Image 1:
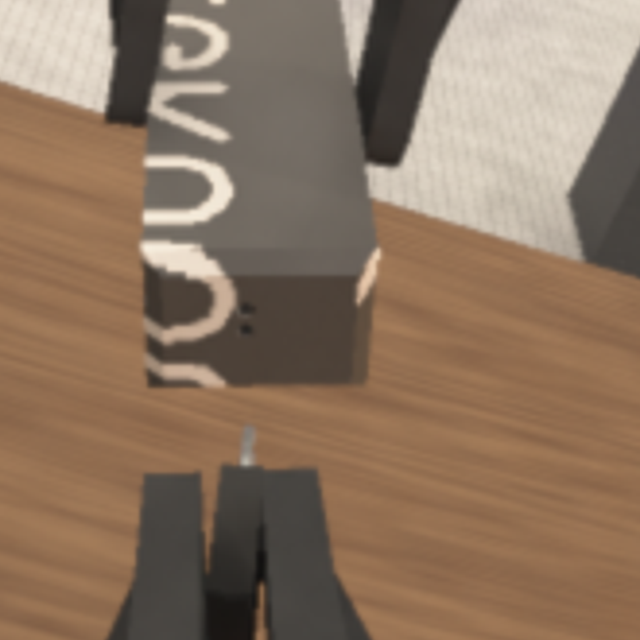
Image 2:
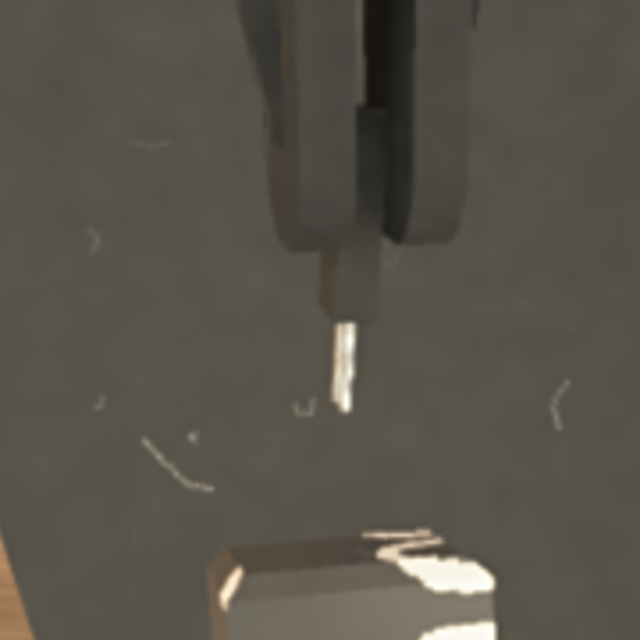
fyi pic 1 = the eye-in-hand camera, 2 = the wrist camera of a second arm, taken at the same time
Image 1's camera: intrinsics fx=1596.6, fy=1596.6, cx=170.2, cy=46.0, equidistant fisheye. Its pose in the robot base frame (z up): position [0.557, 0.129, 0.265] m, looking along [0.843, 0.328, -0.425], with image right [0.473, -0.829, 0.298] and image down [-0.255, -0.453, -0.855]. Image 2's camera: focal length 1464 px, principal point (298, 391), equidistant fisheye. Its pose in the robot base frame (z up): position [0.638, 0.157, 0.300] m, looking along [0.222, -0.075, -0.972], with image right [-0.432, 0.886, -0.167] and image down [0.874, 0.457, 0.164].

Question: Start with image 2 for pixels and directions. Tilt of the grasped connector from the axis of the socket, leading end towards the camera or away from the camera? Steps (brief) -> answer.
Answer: If it were straight, the grasped connector would be seen about 86° from end-on
It's seen about 75° from end-on
Its tail end leans 86 - 75 = 11° towards the camera, so its leading end points away from the camera
Final answer: Away

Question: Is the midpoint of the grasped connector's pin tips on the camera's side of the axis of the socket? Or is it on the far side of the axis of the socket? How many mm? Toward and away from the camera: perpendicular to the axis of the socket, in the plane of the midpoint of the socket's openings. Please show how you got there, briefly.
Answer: Image 2: leading end at (341, 405), socket at (358, 552)
Image 1: leading end at (248, 442), socket at (245, 320)
Let g be the gap along the axis, d the offset away from image 2's camera, and s the offset to the right in image 2
s ≈ -0.6 mm
In image 2 it looks 12.2 mm out along the axis: 0.98 g + 0.17 d = 12.2
In image 1 it looks 10.5 mm out along the axis: 0.66 g + 0.73 d - 0.16 s = 10.5
Solving: g = 11.8 mm, d = 3.6 mm
Final answer: Far side, 3.6 mm

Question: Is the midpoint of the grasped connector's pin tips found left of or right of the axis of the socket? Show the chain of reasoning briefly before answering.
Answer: Leading end at (341, 405), socket at (358, 552)
Gap along the axis ≈ 11.8 mm
Pushed straight in, it lands at (350, 545)
Its miss has a component of 7.8 px left
Scale that way ≈ 12.14 px/mm
Offset = 7.8 / 12.14 = 0.6 mm
Final answer: Left

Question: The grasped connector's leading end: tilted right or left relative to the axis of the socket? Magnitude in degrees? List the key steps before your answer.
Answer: Leading end at (341, 405)
20 mm back along its center line: (355, 164)
If it were straight, that would be at (325, 164)
The difference has a component of 29.2 px right
At about 12.31 px/mm, that's 29.2 / 12.31 = 2.4 mm
Its tail end leans asin(2.4 / 20) = 7° that way, so its leading end points left
Final answer: Left, 7°

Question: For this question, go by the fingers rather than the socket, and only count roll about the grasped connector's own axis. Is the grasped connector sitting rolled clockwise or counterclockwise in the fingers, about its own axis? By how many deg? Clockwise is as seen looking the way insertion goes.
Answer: Hard to tell from this view: somewhere between 6° clockwise and 24° counterclockwise. I'd look again from closer, or from another side.
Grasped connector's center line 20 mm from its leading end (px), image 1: (233, 587)
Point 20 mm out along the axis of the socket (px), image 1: (251, 484)
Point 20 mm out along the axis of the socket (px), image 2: (343, 305)
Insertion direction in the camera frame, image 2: [0.06, 1.00, 0.06]
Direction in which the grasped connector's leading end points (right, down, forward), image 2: [-0.05, 0.96, 0.26]
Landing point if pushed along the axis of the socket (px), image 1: (245, 350)

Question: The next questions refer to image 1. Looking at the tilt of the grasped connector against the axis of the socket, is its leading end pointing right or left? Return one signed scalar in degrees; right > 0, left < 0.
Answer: 4

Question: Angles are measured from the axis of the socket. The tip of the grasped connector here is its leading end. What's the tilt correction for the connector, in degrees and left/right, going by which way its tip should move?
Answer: 4° left
